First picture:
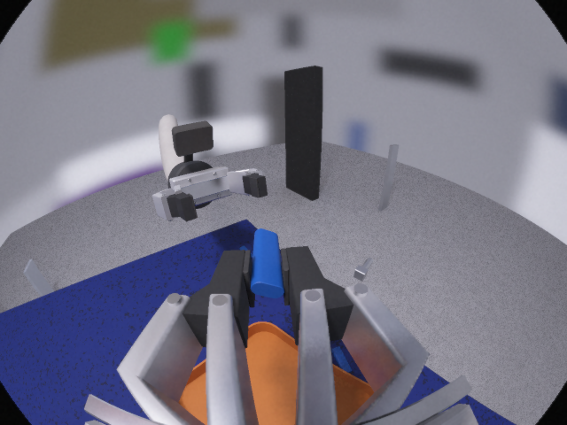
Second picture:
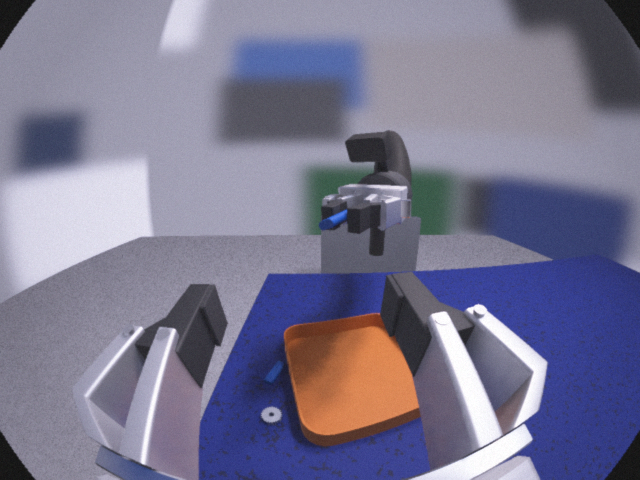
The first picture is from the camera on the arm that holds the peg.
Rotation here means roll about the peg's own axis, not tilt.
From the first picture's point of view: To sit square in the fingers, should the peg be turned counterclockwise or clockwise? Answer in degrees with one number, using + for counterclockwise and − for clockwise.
24
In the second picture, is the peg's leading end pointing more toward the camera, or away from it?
Toward
